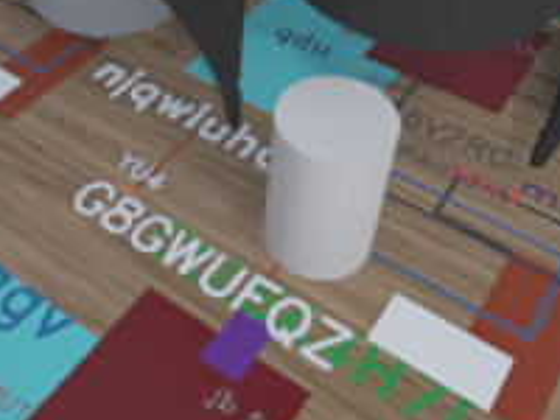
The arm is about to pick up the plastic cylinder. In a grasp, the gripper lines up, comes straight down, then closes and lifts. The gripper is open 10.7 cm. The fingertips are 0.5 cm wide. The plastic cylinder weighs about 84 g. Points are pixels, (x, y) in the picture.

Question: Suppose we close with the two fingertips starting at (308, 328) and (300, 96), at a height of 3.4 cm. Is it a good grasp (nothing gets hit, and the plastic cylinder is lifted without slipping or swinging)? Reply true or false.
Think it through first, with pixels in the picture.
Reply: Way in: clear.
The fingers overlap it by 3.2 cm from their tips.
Width at the pads: 3.9 cm
Once gripped, the pads press on it about 15° from head-on.
Weight: about 84 g
Center of mass: (326, 180), 0.9 cm horizontally from the middle of where it's gripped
The pads can hold that.
Answer: true
